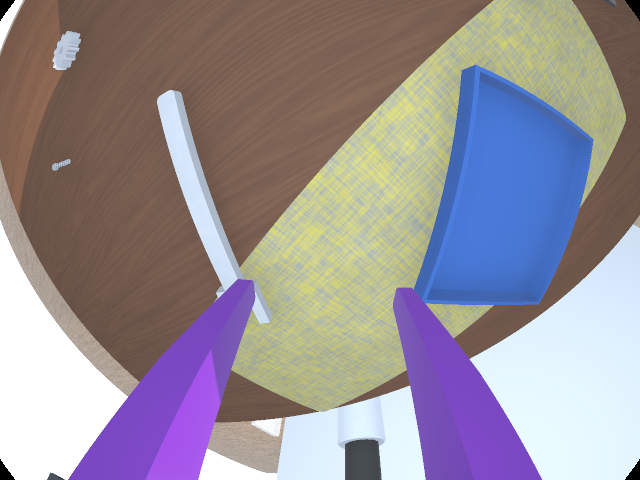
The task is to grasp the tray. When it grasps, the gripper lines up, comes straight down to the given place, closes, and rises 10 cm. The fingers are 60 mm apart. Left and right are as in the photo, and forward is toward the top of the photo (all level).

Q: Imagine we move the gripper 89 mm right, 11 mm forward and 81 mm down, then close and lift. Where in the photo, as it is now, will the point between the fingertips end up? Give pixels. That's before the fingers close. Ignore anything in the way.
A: (445, 214)

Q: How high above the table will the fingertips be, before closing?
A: 7 mm

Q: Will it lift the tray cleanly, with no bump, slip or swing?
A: Yes.

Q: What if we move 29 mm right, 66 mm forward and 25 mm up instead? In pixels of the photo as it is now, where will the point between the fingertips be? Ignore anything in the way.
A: (444, 124)

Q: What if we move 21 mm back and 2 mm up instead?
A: (323, 332)

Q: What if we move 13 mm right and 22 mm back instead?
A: (350, 331)

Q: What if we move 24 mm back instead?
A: (323, 333)

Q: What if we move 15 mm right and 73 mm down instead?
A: (349, 229)

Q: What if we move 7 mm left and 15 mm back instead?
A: (309, 320)

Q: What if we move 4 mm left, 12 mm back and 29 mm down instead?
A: (318, 279)
